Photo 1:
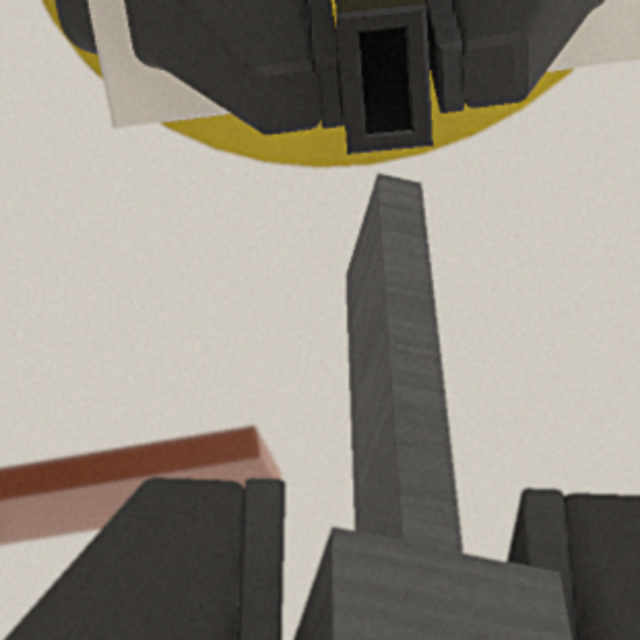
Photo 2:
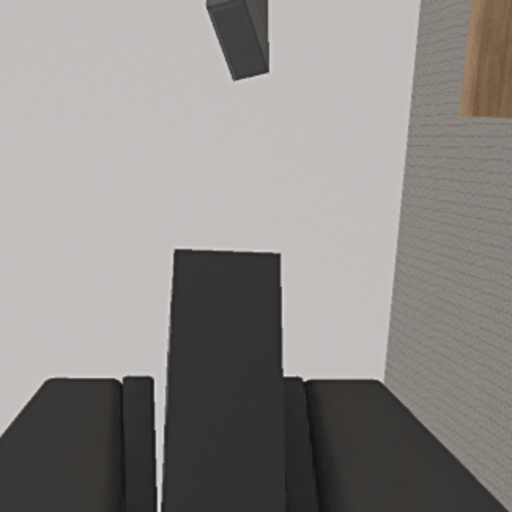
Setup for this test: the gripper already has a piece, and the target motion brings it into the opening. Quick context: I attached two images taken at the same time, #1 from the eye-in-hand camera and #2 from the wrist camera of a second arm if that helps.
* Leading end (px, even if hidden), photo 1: [382, 227]
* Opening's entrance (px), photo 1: [385, 83]
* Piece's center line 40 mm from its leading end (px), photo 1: [406, 552]
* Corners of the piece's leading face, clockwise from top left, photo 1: [381, 176], [414, 183], [383, 276], [352, 269]
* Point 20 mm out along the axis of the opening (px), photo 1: [394, 185]
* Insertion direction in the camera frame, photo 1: [0.04, -0.63, 0.78]
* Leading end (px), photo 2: [238, 44]
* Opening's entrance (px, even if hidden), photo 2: [220, 304]
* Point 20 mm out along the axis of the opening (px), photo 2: [223, 125]
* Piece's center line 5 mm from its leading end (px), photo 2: [238, 7]
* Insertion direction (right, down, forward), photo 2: [-0.08, 0.83, -0.55]
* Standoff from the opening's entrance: 29 mm
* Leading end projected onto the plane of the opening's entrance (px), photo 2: [237, 294]
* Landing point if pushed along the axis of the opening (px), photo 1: [371, 71]

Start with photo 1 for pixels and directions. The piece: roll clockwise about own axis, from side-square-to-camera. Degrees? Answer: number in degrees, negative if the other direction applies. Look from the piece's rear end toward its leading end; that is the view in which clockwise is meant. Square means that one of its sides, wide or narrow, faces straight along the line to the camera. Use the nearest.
+20

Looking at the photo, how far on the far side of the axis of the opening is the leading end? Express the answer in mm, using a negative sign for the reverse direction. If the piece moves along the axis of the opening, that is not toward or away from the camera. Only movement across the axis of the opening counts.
-1

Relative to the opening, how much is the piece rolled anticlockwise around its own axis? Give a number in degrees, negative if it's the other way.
-20

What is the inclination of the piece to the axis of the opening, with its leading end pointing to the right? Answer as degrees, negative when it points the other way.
0

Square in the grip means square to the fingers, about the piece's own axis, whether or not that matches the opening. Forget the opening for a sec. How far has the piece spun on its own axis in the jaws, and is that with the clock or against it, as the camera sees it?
12 degrees with the clock

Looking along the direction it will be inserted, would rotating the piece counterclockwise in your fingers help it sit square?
Yes

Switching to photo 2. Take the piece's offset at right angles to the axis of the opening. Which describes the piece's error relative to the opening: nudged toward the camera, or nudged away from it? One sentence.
It's nudged toward the camera.

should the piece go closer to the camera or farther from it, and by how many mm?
farther from the camera, 1 mm
